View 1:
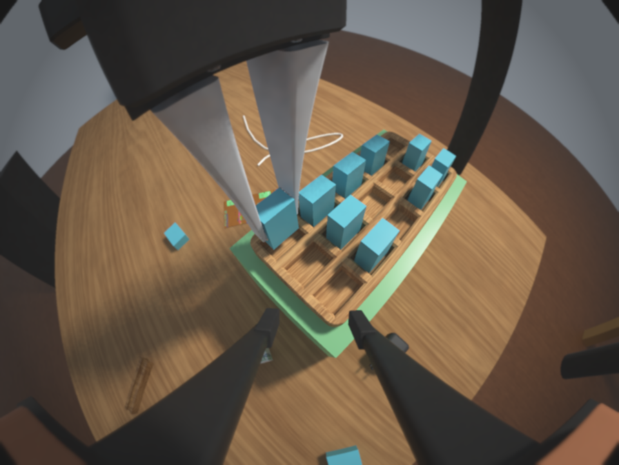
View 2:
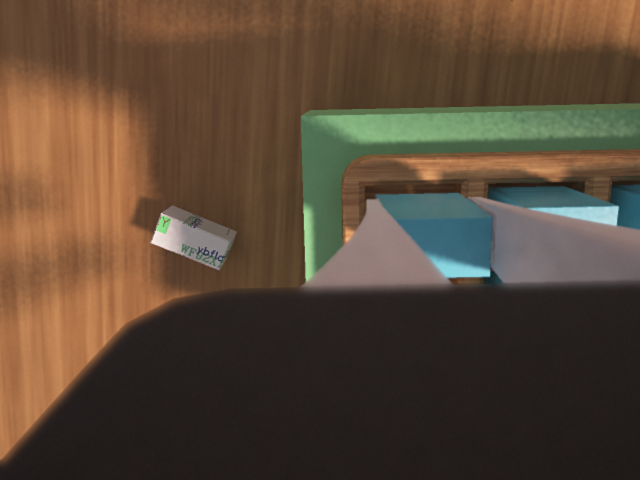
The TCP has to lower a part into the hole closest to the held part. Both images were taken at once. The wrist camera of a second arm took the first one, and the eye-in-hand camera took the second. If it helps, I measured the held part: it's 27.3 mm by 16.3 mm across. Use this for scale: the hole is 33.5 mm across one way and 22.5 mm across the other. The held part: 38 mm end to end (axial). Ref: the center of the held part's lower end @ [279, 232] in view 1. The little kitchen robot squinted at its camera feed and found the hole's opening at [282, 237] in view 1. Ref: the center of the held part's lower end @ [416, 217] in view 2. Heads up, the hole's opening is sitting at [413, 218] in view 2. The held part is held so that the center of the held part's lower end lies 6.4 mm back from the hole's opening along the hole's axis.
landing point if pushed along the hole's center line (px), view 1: [281, 236]
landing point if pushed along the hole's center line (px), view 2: [413, 213]
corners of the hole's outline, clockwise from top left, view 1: [258, 242], [287, 217], [305, 233], [276, 259]
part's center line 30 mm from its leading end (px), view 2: [434, 240]
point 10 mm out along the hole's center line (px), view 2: [418, 224]

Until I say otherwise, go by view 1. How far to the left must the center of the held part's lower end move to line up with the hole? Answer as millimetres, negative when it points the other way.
-0.6
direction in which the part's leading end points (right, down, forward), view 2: [0.00, -0.23, 0.97]
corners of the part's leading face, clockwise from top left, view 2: [375, 194], [458, 192], [456, 240], [375, 242]

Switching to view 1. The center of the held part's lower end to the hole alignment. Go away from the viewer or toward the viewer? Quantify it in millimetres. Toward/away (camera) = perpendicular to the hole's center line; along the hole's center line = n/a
toward, 1.3 mm
